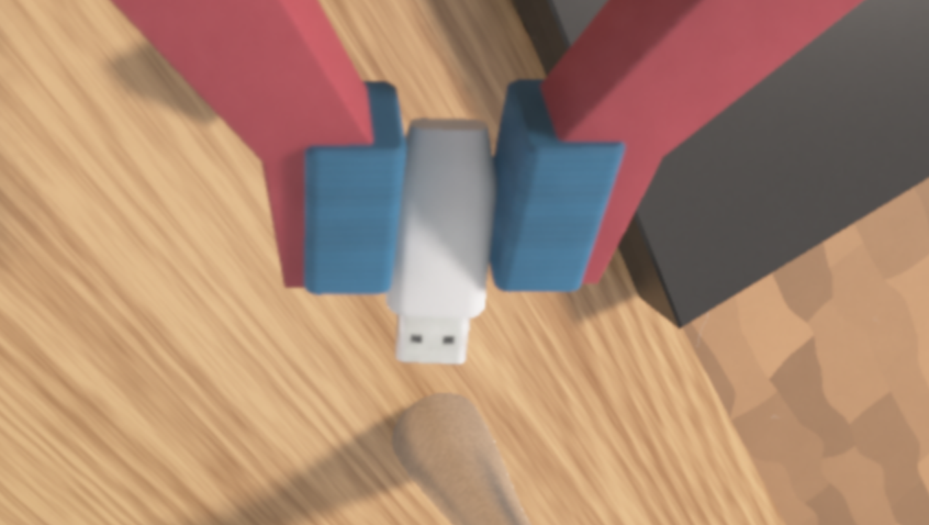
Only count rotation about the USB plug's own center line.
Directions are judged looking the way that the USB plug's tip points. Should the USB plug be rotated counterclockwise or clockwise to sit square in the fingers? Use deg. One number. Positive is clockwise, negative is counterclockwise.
-5
